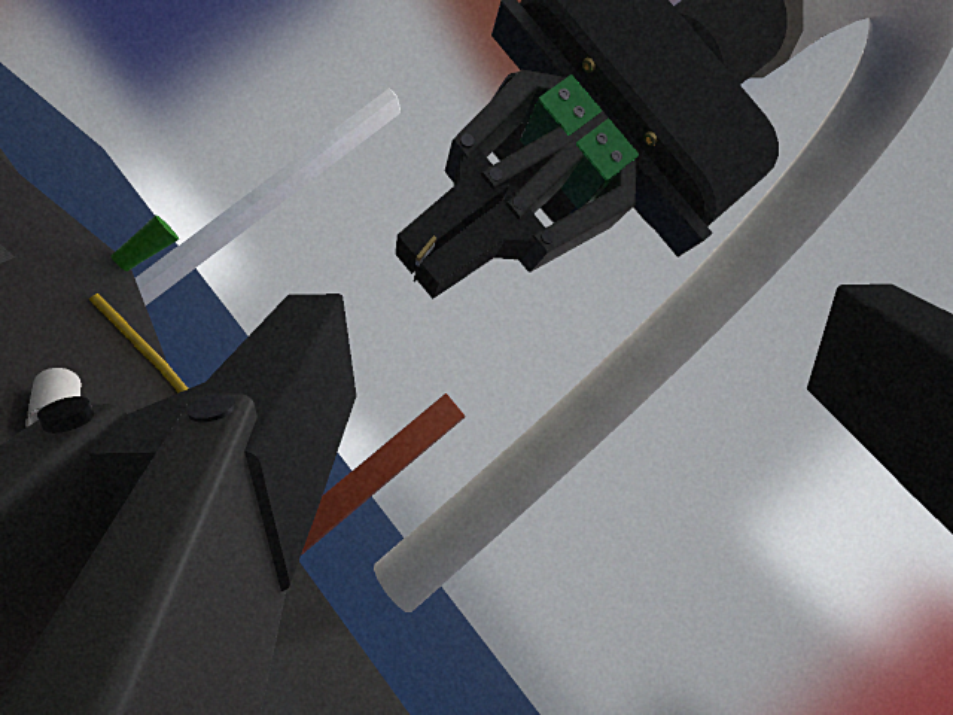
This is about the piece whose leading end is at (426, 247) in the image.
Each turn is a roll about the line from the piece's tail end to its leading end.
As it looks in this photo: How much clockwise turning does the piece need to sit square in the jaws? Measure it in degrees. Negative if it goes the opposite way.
+13
